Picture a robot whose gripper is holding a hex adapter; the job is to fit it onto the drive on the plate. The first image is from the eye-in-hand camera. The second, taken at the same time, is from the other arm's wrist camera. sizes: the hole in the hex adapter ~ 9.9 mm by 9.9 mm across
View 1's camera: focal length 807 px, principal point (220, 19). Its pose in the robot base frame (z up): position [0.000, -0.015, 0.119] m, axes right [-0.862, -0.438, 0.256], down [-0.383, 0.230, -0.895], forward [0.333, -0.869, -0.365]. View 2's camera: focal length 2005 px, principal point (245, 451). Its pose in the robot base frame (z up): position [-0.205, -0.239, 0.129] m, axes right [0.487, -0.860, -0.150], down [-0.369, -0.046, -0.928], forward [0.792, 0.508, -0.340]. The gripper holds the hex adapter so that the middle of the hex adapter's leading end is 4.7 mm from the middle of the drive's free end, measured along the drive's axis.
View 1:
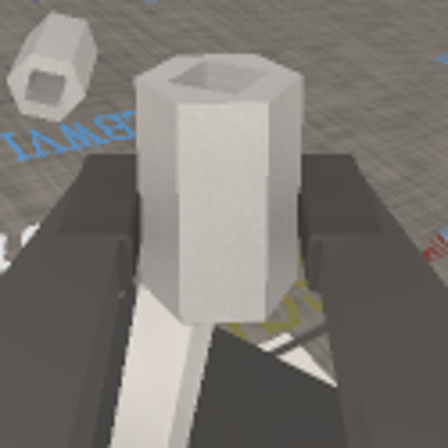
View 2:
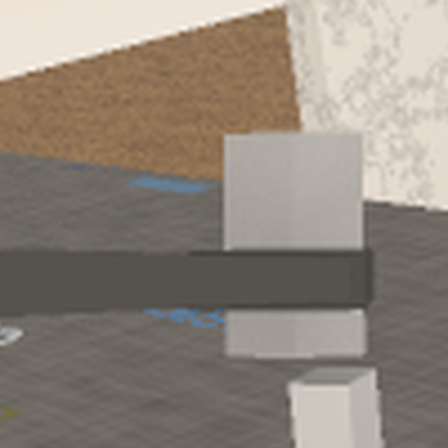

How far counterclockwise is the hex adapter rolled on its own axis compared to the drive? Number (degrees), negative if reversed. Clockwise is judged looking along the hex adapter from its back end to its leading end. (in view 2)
-1.4
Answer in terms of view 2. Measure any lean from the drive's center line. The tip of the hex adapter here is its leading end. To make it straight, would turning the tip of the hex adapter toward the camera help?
No
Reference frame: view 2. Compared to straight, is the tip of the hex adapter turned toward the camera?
Yes
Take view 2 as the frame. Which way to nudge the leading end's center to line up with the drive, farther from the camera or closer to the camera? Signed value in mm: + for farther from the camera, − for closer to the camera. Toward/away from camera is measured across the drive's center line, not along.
4
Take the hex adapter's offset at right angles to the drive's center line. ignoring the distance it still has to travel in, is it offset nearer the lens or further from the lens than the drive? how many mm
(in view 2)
nearer the lens, 4 mm
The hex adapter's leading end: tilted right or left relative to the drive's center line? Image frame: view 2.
Left
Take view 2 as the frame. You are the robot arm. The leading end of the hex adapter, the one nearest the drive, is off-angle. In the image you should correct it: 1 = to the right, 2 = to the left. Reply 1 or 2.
1
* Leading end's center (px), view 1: (219, 281)
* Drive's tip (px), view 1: (181, 283)
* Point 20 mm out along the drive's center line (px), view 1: (205, 164)
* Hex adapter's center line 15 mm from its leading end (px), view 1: (219, 182)
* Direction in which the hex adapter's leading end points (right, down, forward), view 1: [0.00, 0.96, 0.26]
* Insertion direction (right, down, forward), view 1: [-0.18, 0.93, 0.33]
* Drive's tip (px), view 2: (332, 375)
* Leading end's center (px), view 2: (295, 354)
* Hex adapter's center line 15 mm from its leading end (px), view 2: (294, 245)
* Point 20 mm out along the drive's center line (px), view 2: (318, 236)
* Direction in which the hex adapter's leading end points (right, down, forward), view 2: [0.01, 0.99, 0.10]
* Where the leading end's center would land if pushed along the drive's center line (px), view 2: (299, 386)
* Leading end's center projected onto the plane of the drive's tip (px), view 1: (213, 309)
